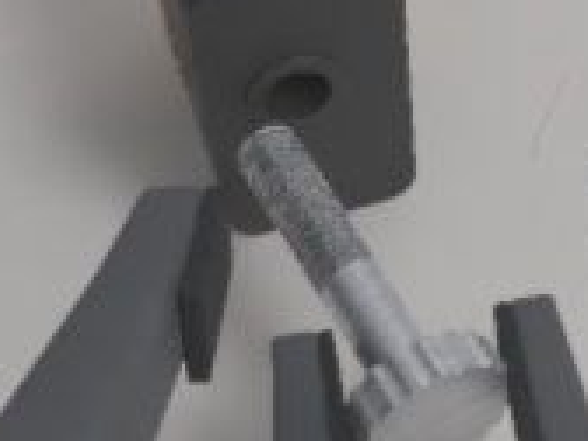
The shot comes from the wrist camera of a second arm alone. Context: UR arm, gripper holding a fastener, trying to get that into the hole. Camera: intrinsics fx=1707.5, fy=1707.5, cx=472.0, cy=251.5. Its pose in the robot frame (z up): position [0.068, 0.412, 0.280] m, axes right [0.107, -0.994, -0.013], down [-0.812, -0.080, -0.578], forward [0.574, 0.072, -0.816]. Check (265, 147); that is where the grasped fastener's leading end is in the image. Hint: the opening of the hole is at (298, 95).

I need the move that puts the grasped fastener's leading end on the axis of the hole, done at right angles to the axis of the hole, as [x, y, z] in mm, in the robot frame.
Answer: [3.5, -7.6, 4.6]
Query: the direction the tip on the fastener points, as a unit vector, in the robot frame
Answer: [0.82, 0.58, -0.01]
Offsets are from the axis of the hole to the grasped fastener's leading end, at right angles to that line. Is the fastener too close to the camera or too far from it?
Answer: Too far
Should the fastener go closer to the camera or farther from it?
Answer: Closer
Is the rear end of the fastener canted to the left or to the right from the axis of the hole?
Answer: Right
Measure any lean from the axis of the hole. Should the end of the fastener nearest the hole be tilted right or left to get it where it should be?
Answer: right
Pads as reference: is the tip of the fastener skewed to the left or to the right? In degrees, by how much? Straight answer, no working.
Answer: Left, 20 deg
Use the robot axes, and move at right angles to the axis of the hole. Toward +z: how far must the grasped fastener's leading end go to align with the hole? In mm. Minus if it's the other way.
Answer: +5
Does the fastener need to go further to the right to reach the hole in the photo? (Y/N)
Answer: Y
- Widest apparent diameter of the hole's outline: 70 px
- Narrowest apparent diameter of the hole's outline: 46 px
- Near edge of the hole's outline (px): (291, 73)
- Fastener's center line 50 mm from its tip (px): (391, 348)
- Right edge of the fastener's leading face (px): (293, 133)
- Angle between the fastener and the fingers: 20 deg
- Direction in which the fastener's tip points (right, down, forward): [-0.49, -0.70, 0.52]
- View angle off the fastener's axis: 52 deg
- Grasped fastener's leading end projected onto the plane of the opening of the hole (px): (257, 123)
